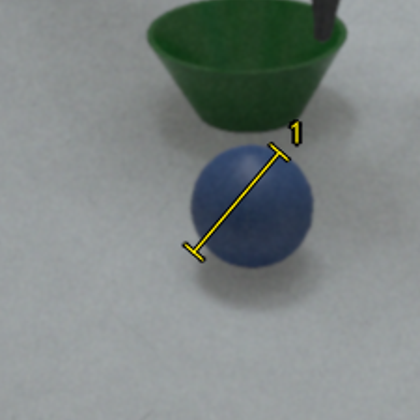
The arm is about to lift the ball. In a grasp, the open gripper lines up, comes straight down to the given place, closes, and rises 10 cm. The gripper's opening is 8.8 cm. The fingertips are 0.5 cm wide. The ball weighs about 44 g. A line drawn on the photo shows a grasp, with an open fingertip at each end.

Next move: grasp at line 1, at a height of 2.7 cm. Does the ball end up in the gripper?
Yes.
